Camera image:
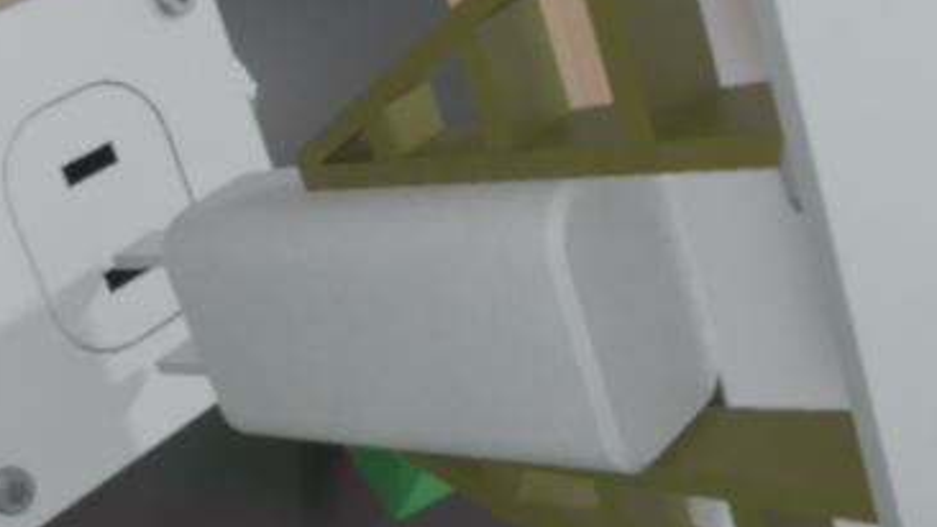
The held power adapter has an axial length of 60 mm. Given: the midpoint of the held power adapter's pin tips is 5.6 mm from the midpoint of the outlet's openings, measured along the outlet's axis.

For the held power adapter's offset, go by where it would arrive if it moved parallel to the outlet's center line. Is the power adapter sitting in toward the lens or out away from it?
out

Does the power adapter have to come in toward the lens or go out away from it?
in

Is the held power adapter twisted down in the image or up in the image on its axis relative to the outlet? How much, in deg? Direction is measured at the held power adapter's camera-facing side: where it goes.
0 deg

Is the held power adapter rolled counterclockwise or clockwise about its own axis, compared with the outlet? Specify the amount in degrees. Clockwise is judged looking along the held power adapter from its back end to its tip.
0 deg

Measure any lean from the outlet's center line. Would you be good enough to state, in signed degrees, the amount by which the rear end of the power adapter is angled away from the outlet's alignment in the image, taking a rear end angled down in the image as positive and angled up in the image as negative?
-2°

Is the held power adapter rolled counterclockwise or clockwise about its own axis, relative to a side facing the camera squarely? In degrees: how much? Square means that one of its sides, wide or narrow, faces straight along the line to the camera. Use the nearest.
27 deg counterclockwise

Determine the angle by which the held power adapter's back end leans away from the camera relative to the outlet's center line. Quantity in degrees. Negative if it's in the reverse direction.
1

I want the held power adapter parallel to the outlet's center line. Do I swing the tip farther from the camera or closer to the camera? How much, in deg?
1 deg farther
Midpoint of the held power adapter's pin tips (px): (154, 302)
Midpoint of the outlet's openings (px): (110, 217)
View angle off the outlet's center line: 35 deg
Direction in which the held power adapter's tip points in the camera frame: [-0.66, 0.00, 0.75]
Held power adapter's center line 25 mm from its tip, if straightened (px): (312, 312)
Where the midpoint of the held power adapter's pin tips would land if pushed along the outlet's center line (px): (123, 300)
